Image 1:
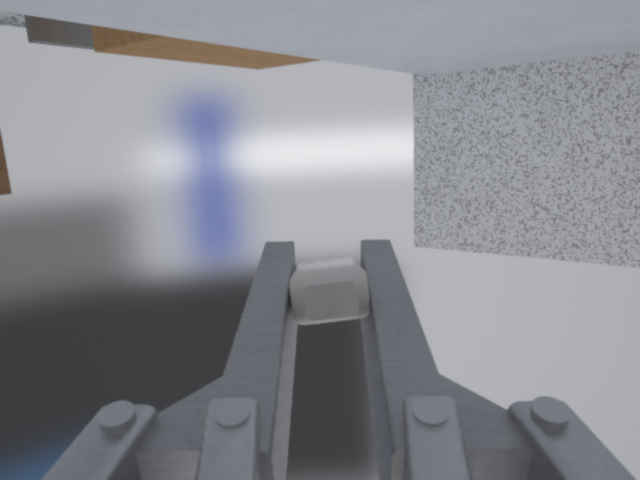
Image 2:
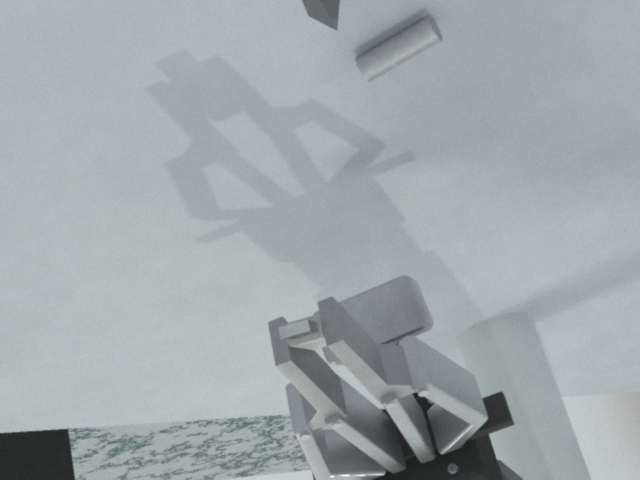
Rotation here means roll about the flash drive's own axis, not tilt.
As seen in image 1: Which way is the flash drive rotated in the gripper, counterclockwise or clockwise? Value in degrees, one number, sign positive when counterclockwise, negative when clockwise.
5.7
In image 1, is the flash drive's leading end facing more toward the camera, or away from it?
away
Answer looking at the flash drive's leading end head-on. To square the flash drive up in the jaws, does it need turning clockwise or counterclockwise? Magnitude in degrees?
5.7 deg counterclockwise
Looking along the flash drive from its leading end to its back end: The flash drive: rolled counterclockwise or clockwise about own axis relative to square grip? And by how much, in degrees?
5.7 deg clockwise
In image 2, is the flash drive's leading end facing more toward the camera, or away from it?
toward
